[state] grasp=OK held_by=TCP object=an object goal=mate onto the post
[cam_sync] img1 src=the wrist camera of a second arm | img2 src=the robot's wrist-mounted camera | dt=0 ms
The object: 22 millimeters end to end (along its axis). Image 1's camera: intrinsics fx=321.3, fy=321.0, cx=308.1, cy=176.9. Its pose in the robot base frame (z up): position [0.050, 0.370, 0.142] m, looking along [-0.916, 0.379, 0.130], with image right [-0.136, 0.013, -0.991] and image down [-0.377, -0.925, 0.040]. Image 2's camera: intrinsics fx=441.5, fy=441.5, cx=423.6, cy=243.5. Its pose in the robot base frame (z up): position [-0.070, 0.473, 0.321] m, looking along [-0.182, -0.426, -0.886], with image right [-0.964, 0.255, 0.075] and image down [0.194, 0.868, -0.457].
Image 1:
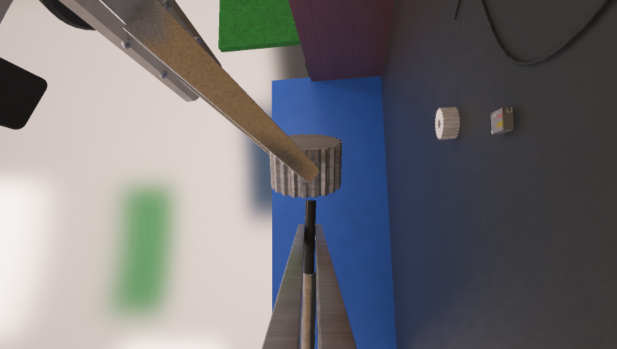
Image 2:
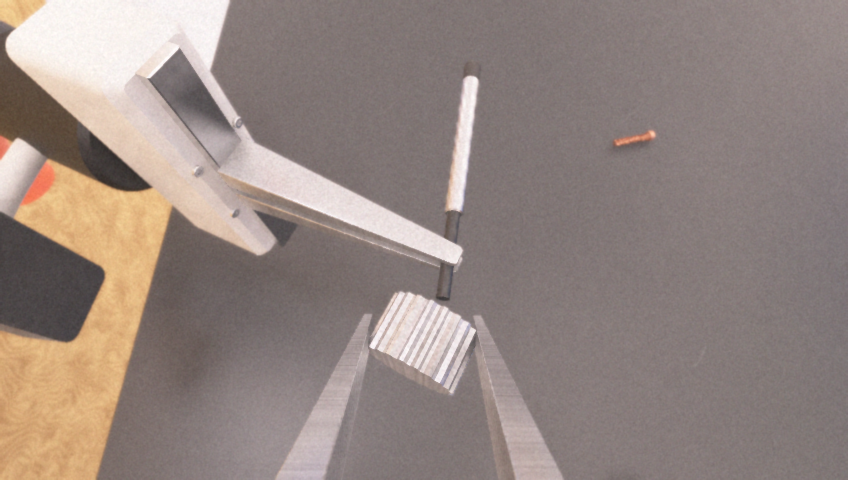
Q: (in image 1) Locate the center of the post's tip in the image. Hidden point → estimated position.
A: (310, 200)

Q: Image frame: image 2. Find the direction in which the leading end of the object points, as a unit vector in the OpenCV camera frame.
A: [0.46, -0.81, 0.37]

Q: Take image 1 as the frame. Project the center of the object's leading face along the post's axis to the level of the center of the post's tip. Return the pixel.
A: (305, 200)

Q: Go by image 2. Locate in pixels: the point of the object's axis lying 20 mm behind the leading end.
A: (410, 366)

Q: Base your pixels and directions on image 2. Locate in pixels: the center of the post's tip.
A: (442, 298)

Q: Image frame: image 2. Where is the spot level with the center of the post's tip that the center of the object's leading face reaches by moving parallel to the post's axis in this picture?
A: (438, 296)

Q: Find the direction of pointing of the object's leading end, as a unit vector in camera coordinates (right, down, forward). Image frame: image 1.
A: [0.01, 0.94, 0.34]

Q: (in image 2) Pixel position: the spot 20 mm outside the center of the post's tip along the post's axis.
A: (436, 351)

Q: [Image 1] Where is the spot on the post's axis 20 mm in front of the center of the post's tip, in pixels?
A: (311, 160)

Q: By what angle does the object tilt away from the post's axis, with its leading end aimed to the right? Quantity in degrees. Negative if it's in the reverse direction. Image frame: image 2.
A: +19.2

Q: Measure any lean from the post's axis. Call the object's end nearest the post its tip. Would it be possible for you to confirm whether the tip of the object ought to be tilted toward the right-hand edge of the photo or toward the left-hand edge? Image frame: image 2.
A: It ought to be tilted toward the left-hand edge.

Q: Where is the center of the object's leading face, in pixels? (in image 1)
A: (306, 184)

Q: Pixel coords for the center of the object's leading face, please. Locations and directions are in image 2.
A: (435, 316)

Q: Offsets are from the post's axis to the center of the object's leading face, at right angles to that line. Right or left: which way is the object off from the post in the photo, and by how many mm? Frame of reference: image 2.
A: Left, 2 mm

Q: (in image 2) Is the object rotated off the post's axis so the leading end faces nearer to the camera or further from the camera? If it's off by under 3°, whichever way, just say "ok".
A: ok

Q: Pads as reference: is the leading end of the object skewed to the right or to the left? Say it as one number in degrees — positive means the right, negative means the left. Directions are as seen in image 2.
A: +26.6

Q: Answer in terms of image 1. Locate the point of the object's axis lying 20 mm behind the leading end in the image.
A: (305, 145)

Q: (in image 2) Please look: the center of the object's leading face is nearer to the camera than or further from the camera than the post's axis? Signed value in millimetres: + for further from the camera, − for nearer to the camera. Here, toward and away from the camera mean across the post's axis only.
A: -2

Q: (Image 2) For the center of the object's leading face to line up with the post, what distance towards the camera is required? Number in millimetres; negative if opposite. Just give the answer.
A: -2
